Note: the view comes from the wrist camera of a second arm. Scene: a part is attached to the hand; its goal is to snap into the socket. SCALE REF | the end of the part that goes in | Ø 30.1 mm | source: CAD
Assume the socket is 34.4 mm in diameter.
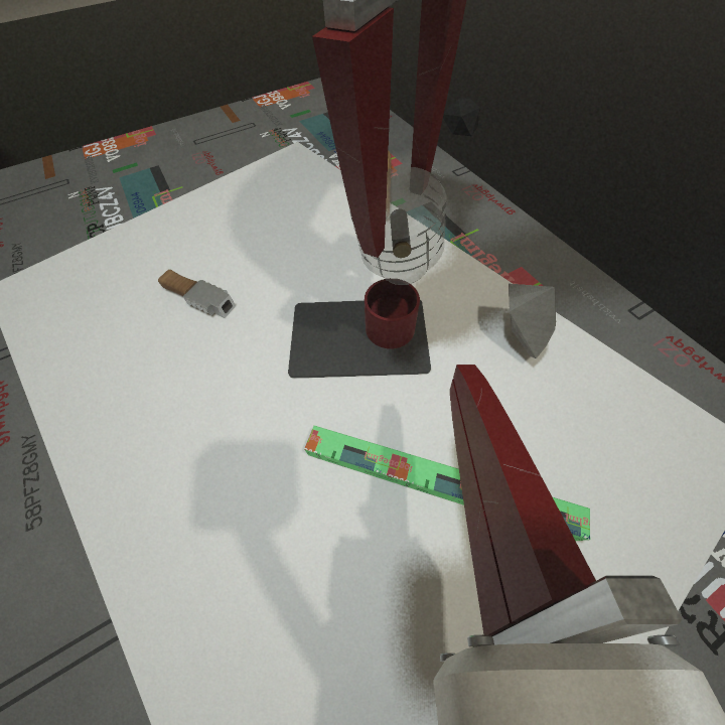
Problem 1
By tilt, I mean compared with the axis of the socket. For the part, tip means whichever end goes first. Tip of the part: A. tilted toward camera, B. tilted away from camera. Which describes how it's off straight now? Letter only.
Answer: B
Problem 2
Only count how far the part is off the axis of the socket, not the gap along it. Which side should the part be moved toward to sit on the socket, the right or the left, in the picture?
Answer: left
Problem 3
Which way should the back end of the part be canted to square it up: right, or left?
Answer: It should be canted right.
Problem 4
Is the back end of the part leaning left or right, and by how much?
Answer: Left, 8°
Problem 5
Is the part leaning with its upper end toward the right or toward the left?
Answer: Its upper end is leaning toward the left.
